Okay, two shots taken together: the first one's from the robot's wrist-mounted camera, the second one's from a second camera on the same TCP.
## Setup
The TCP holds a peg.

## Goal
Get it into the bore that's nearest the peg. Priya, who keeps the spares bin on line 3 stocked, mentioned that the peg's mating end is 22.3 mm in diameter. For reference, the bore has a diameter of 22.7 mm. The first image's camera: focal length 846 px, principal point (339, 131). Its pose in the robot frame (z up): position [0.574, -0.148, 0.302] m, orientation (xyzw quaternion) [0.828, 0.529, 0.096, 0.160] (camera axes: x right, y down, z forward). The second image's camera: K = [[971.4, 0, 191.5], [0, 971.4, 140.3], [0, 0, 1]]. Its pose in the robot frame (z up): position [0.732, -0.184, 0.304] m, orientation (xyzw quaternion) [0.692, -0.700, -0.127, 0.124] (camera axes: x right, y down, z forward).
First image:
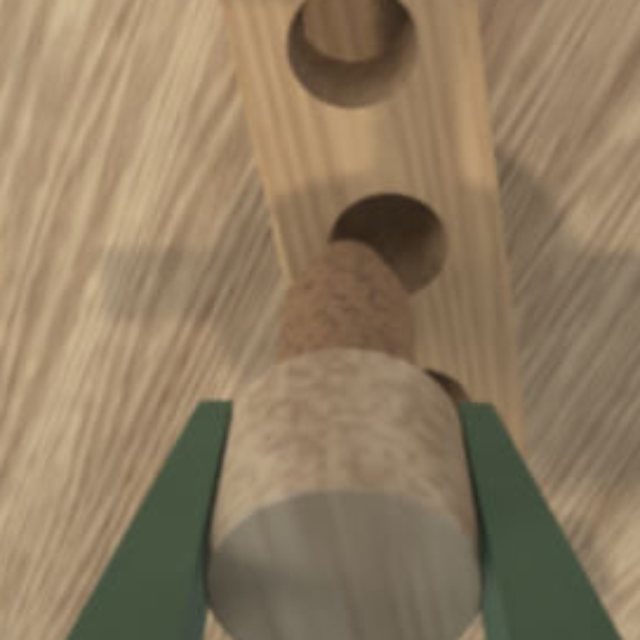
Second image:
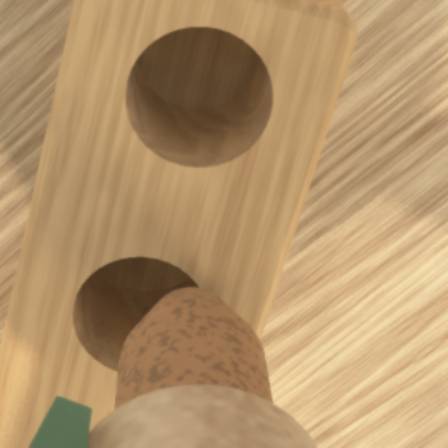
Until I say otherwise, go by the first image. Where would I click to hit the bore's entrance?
(388, 247)
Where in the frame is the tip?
(347, 271)
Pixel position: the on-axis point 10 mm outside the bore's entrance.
(390, 275)
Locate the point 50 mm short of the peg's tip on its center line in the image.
(345, 480)
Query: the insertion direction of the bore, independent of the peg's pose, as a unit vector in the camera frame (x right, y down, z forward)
[0.01, -0.37, 0.93]
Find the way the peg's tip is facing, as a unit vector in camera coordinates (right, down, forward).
[0.02, -0.40, 0.92]
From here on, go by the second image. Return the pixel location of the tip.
(190, 324)
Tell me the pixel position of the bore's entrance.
(140, 317)
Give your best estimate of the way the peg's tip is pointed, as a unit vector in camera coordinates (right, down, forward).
[-0.02, -0.32, 0.95]
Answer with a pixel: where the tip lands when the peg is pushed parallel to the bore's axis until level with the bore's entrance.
(191, 316)
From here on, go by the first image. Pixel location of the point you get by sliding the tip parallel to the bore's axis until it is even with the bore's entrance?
(347, 264)
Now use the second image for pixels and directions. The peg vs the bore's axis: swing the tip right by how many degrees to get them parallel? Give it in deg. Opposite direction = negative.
1
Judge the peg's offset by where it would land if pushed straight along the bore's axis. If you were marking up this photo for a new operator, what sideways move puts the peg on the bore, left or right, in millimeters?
Left, 8.4 mm
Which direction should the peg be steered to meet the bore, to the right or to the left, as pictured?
It should be steered to the left.
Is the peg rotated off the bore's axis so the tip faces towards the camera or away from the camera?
Away
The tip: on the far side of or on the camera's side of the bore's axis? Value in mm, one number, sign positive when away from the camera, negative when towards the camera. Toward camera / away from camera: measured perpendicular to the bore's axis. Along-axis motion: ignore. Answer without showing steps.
-0.8
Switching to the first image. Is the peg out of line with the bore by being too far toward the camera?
No
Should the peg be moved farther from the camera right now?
No
